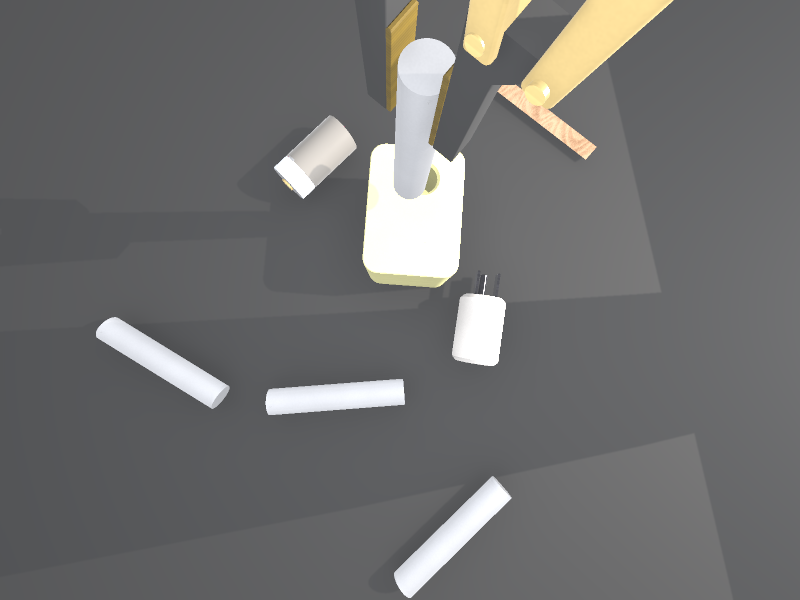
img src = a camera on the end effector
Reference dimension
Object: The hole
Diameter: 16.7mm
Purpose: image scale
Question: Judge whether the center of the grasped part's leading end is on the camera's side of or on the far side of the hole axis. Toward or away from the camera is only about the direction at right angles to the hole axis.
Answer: camera's side
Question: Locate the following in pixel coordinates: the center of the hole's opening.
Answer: [422, 178]
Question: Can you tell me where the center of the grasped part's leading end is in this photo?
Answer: [409, 183]
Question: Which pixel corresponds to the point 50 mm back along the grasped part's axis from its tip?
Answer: [417, 133]
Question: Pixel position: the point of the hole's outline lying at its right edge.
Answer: [437, 180]
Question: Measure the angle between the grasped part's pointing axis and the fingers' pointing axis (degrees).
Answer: 0.0 degrees
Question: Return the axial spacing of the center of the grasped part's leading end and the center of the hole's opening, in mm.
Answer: 17.8 mm
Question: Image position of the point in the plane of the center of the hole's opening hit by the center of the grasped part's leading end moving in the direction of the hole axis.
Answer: [408, 195]
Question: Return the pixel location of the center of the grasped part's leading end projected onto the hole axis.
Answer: [425, 164]
